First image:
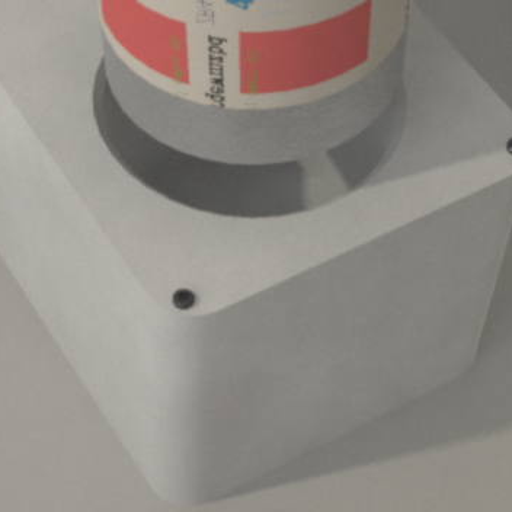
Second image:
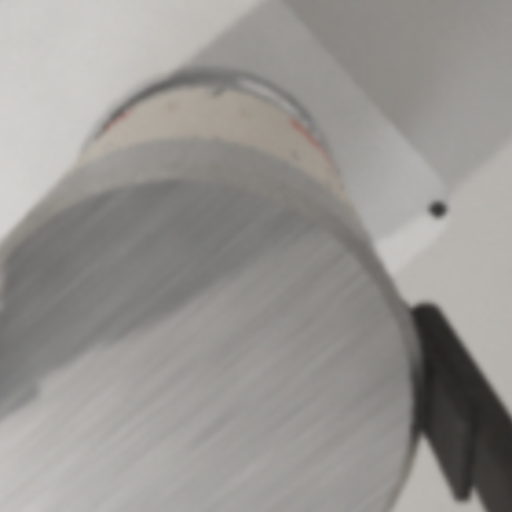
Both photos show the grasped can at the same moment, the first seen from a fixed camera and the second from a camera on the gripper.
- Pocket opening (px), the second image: [205, 200]
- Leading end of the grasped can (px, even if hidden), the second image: [208, 210]
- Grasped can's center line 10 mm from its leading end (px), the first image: [253, 24]
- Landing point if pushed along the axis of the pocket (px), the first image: [251, 96]
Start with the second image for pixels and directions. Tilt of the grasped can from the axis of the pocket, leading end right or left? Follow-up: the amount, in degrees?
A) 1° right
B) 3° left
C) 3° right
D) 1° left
C
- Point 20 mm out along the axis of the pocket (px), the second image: [207, 218]
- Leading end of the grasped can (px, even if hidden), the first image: [254, 59]
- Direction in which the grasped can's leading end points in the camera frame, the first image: [0.03, 0.56, 0.83]
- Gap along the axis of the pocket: 11.2 mm
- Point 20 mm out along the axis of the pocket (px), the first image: [254, 28]
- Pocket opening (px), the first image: [250, 95]
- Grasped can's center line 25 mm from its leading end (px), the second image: [204, 235]
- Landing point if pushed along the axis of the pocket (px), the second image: [206, 201]
